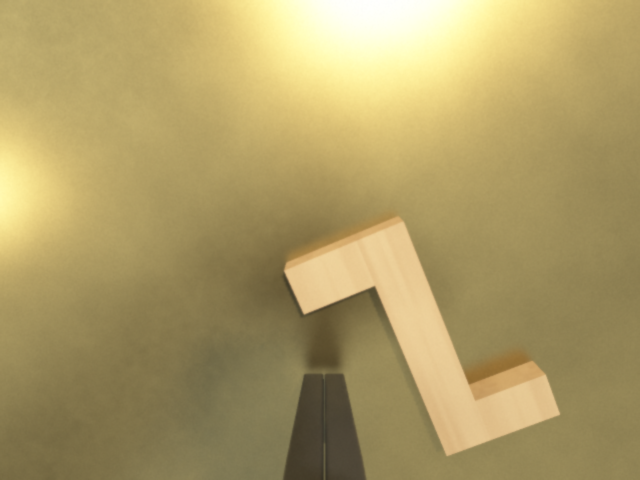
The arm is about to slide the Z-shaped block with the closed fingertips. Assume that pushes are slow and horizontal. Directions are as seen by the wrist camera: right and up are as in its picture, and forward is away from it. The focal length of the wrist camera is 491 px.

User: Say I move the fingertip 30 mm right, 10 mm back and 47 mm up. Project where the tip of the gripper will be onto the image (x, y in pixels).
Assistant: [418, 243]

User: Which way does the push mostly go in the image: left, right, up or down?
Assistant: up

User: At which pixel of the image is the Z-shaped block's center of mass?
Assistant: [423, 338]

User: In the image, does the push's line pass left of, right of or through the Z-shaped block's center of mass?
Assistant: Left of it

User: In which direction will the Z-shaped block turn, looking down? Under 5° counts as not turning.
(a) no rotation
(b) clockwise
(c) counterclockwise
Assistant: b
